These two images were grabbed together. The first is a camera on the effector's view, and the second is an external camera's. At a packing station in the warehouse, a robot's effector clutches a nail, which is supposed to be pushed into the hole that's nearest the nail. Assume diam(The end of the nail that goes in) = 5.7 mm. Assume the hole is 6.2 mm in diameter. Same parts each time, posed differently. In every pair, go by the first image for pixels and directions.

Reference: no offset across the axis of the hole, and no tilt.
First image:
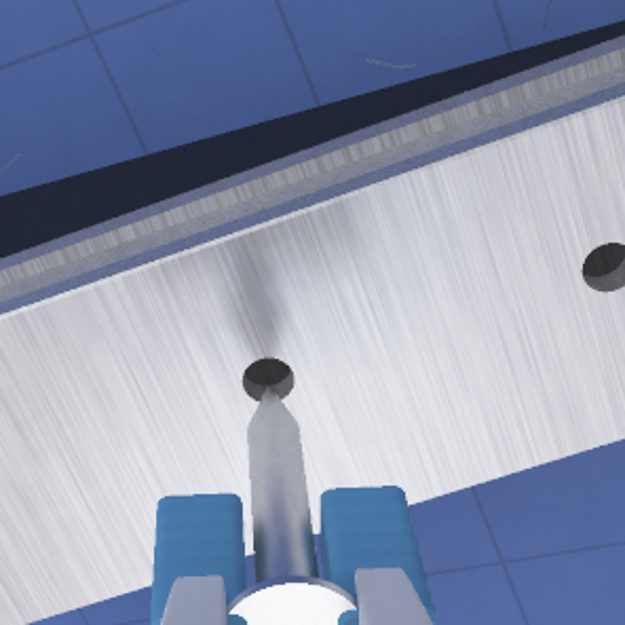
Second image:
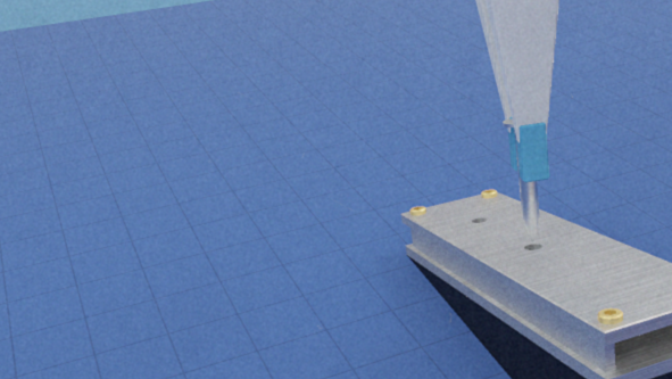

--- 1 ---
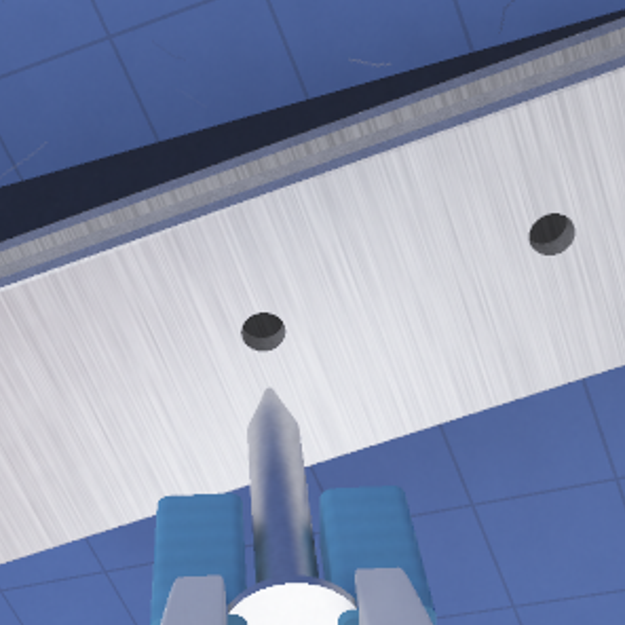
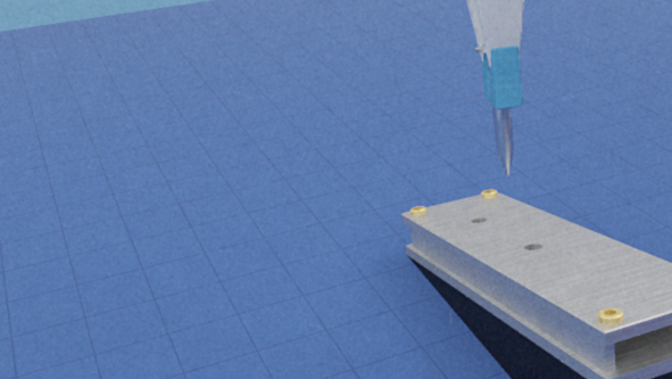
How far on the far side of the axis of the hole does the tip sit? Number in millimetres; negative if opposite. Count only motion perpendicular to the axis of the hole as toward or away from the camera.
-6.4
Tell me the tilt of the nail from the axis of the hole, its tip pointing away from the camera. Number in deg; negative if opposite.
0
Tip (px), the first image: (269, 390)
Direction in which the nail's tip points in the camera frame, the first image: [-0.01, -0.42, 0.91]
